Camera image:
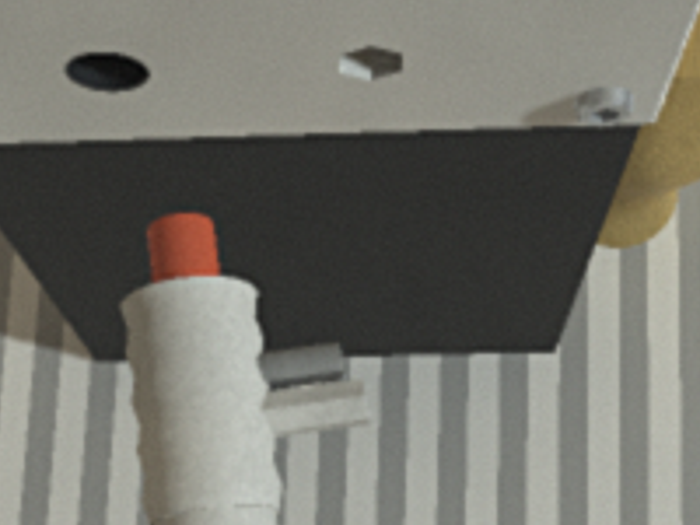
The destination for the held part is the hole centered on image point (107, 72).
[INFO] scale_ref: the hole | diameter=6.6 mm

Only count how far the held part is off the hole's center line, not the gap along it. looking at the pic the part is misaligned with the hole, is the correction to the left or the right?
to the left
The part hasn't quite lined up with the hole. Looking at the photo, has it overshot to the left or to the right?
It has overshot to the right.
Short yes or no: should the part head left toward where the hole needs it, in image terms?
Yes
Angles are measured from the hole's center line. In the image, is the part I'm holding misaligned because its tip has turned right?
No
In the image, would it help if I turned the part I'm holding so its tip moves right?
Yes
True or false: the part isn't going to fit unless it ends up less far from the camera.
True
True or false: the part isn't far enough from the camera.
False
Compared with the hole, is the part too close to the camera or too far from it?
Too far
